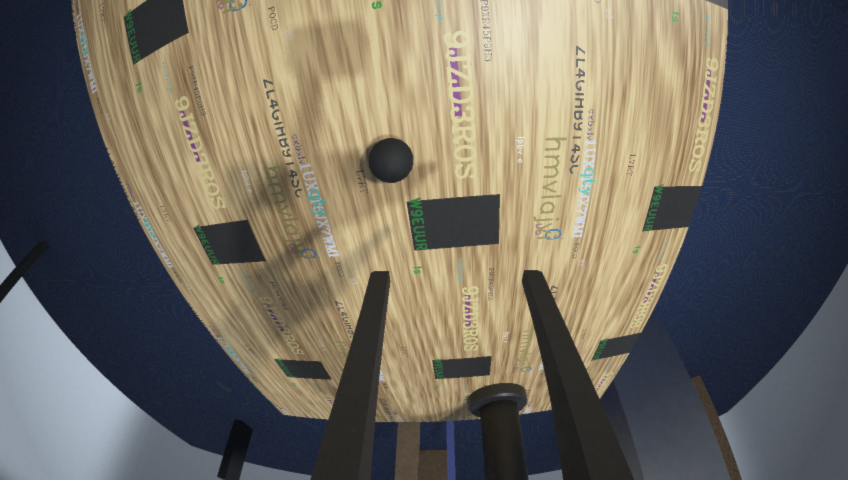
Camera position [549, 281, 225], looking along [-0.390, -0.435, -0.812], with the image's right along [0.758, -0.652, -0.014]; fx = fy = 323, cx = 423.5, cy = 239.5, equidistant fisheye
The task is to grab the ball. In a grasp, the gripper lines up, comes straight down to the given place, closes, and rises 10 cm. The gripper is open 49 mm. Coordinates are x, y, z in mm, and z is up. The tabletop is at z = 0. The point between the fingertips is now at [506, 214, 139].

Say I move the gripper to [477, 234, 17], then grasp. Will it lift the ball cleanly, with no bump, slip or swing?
Yes.
